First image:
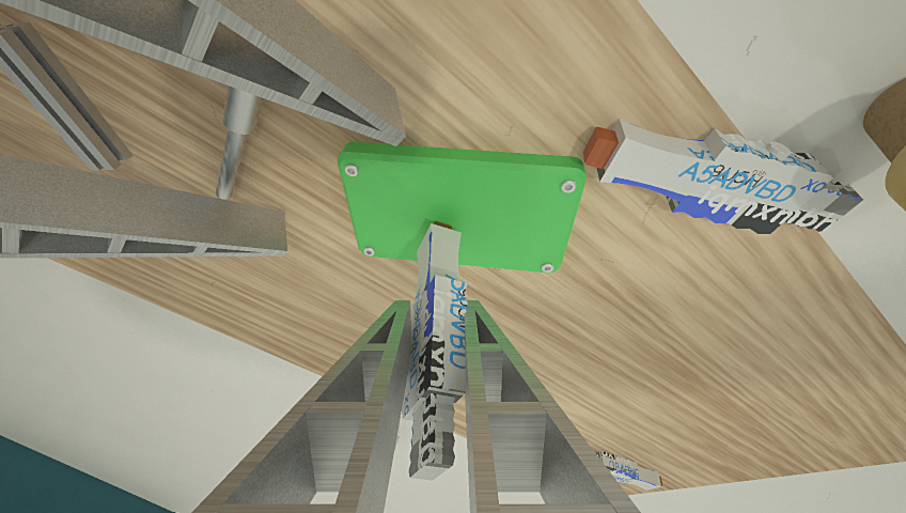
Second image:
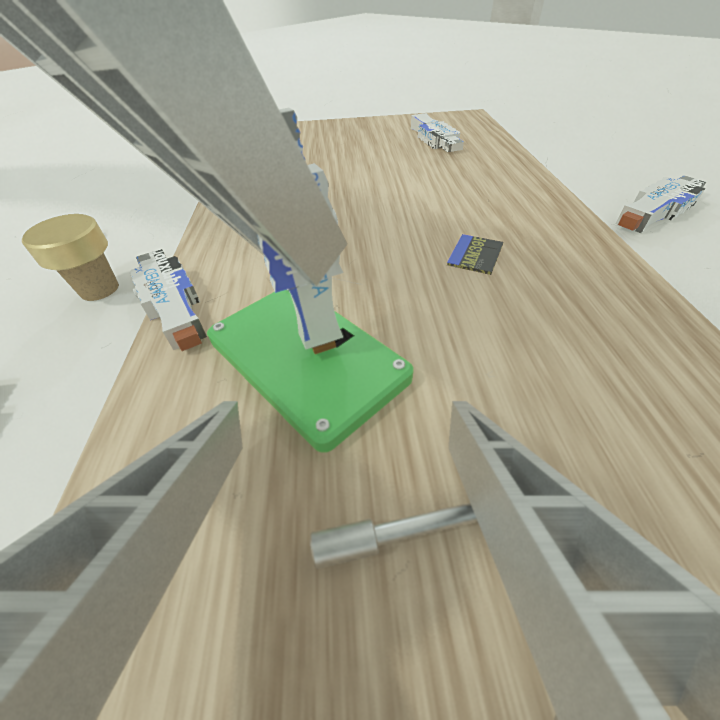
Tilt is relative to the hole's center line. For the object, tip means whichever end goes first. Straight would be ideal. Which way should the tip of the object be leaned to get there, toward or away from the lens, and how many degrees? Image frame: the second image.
Away from the lens, 6°
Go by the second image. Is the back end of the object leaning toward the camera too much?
No
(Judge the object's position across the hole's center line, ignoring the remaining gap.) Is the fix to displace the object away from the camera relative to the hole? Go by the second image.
Yes
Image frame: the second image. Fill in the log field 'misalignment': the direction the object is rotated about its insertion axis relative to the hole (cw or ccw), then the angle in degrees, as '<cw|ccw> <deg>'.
cw 22
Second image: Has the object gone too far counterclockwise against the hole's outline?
No
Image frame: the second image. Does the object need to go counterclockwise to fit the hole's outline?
Yes
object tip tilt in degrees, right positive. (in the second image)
4
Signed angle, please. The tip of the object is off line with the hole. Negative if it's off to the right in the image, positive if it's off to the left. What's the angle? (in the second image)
-4°
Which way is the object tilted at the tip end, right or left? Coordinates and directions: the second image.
Right
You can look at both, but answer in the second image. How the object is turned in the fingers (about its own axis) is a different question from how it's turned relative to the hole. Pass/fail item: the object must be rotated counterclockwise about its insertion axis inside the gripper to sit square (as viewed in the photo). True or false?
True
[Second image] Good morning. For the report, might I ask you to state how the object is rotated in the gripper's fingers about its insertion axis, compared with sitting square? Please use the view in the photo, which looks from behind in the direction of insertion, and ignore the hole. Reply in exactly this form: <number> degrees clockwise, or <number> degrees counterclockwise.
22 degrees clockwise
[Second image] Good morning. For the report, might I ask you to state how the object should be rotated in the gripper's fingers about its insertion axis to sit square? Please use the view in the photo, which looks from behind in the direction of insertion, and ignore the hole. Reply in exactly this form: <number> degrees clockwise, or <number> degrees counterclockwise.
22 degrees counterclockwise
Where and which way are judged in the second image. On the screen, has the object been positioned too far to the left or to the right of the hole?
It has been positioned too far to the left.
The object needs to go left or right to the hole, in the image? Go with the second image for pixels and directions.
Right
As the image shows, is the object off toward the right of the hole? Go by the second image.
No
